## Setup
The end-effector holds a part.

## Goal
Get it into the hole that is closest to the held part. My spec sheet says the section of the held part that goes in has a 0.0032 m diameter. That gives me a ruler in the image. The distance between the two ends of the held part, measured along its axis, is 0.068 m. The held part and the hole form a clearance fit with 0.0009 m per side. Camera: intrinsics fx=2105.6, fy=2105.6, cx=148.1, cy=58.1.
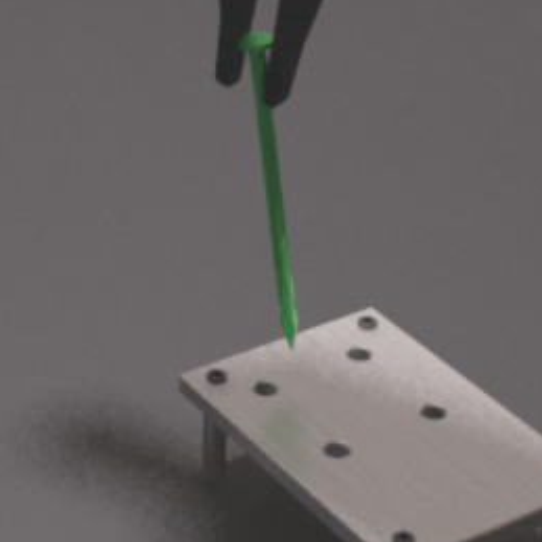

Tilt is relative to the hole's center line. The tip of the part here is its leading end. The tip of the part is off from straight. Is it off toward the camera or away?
toward
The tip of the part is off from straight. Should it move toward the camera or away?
away
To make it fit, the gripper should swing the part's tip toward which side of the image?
Left
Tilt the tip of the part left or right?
Left
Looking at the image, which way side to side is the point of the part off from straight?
Right
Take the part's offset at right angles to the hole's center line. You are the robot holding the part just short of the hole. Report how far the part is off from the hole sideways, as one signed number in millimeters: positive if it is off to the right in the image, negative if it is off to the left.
+5.1 mm
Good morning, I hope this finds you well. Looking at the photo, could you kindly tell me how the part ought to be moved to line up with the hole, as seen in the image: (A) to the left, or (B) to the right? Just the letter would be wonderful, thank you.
A
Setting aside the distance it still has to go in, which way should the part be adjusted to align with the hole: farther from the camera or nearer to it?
Nearer
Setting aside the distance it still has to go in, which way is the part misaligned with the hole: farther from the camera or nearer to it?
Farther
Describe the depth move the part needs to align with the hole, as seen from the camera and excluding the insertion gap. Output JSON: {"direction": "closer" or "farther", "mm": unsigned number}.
{"direction": "closer", "mm": 4.3}
